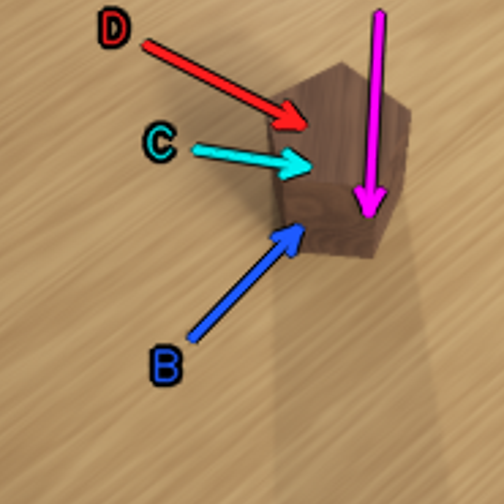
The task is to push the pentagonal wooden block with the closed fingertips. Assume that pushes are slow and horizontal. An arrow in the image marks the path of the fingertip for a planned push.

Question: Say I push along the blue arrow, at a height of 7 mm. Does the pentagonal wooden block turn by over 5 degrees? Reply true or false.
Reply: false
